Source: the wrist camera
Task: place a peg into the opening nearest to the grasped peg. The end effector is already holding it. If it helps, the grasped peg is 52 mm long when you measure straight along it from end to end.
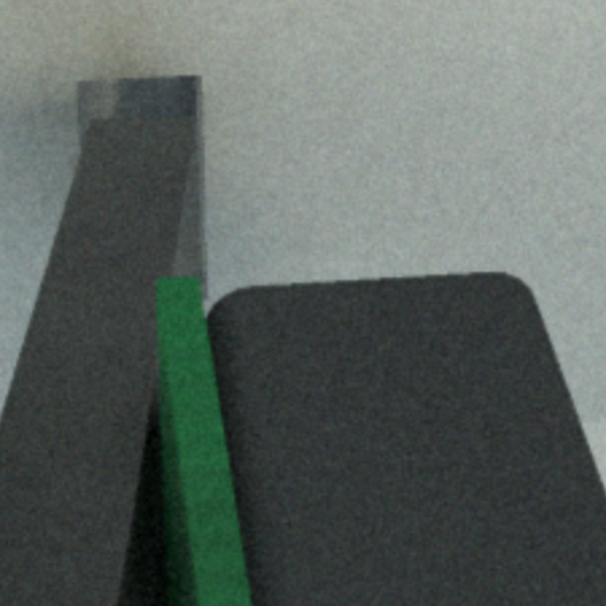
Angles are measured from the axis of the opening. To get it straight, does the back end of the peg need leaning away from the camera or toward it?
Away from the camera
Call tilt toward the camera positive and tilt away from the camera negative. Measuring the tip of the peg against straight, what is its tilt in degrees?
-4°
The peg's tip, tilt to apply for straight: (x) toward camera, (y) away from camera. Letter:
x
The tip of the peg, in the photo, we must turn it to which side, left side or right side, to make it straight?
left
